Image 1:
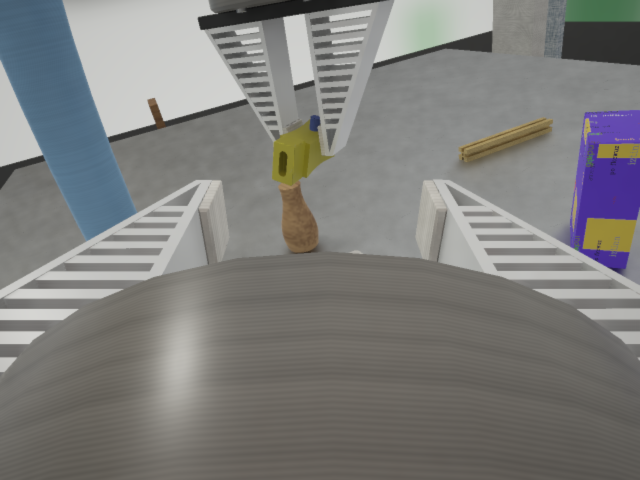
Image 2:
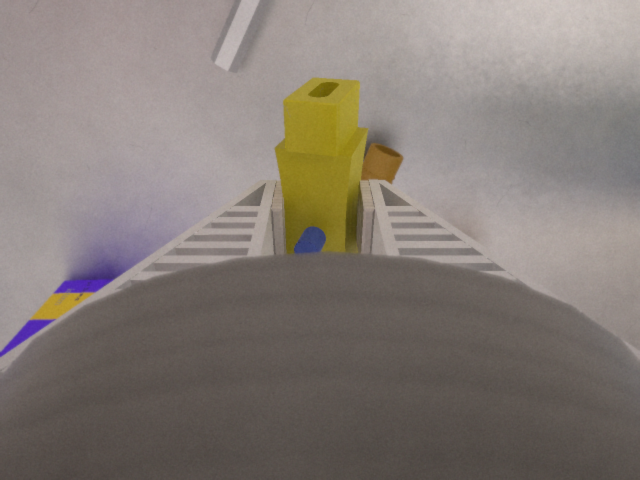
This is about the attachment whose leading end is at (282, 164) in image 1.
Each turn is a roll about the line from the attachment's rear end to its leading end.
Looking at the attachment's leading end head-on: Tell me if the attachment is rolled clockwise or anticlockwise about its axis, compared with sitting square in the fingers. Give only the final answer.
clockwise

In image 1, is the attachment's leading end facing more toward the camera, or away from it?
toward
